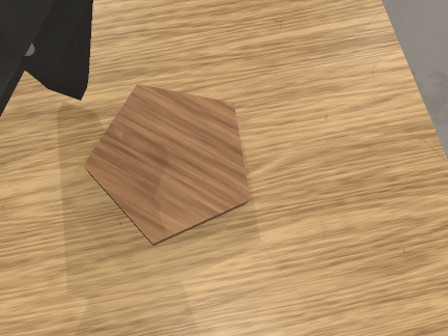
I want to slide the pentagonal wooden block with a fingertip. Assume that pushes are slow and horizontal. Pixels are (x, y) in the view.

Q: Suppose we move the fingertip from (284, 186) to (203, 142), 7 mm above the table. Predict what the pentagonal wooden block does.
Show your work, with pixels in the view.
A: In the view, it goes mostly left.
The center of mass is at (171, 160).
The push's line passes above the center of mass.
Pushing left, above the center of mass, turns it counterclockwise.
Answer: It slides, and turns counterclockwise by about 20° (seen from above).
